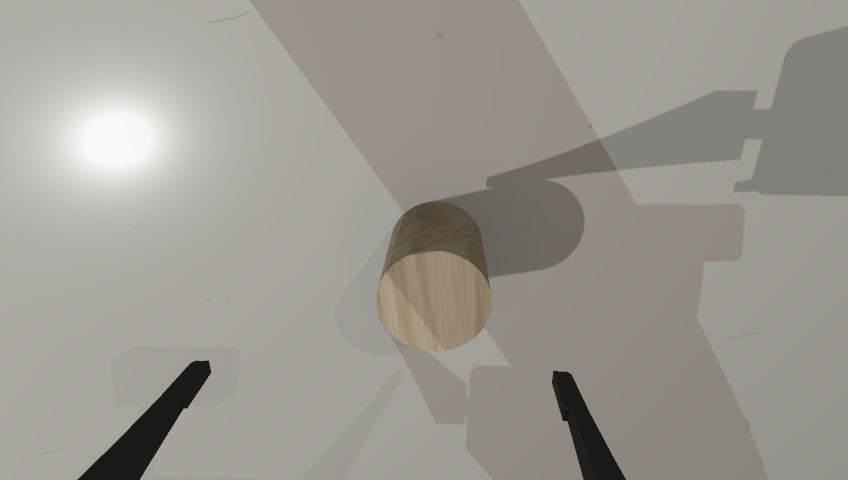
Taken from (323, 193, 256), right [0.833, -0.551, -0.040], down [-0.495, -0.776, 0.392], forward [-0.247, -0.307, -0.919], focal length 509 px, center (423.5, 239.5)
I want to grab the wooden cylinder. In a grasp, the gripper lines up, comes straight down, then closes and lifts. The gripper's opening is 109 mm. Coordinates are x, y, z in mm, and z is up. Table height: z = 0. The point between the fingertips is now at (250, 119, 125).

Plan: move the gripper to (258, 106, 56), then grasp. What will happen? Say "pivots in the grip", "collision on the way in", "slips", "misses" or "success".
success
